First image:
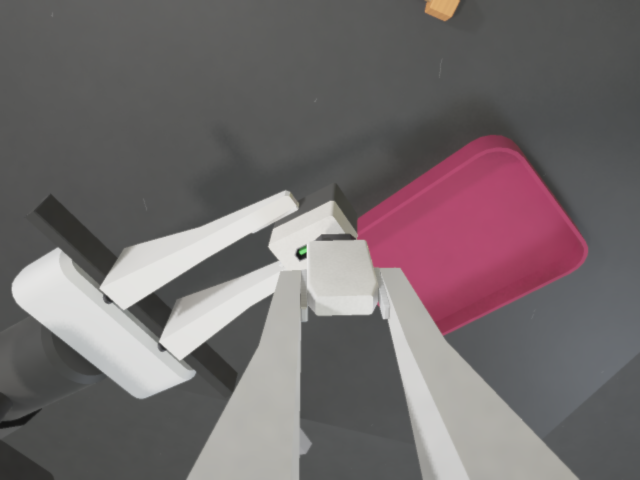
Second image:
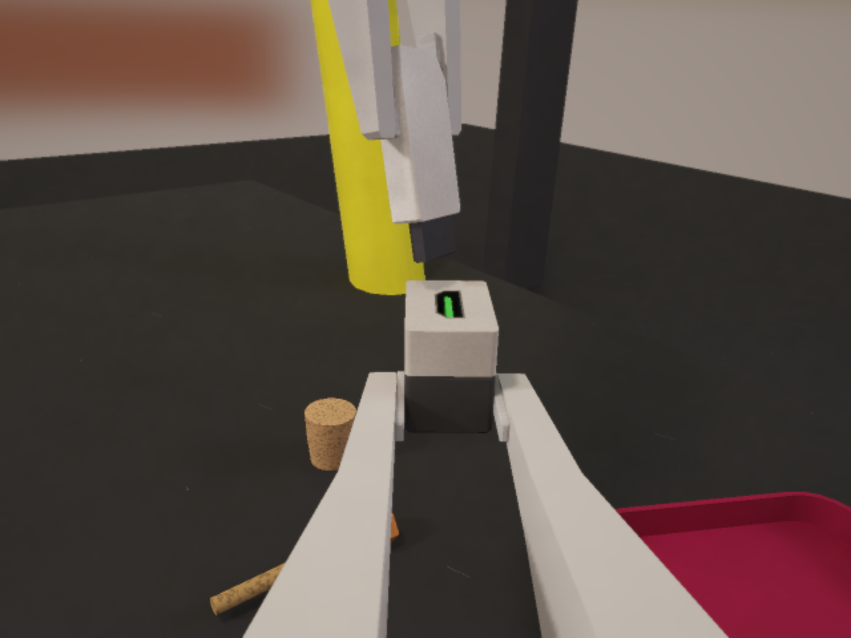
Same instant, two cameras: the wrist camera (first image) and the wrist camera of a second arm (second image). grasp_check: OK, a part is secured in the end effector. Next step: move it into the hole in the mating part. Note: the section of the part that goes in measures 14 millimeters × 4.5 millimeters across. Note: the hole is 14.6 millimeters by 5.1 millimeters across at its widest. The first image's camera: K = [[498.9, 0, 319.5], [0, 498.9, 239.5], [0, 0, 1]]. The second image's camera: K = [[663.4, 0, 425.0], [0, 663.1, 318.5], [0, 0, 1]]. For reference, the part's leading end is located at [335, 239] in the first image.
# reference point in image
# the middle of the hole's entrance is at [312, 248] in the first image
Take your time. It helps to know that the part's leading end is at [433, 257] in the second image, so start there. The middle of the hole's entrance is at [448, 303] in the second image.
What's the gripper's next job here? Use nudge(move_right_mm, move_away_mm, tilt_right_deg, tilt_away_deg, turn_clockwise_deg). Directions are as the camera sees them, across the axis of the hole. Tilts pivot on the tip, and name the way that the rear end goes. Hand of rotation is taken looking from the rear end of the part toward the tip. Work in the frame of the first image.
nudge(-7.8, 9.9, -4, 14, -31)
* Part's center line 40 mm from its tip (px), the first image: [343, 296]
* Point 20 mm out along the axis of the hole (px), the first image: [307, 284]
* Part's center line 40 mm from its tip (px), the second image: [409, 73]
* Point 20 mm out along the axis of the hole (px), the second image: [452, 212]
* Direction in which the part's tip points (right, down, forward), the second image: [0.13, 0.97, 0.21]
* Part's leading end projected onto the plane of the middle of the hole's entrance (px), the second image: [432, 283]
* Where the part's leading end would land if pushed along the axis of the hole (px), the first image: [336, 229]
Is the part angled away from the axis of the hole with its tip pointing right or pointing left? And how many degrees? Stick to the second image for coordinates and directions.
Right, 9°
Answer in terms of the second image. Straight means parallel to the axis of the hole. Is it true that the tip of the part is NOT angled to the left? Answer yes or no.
yes
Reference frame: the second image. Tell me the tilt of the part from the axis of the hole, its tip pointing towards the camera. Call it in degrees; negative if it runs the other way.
12
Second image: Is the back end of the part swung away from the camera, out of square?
Yes
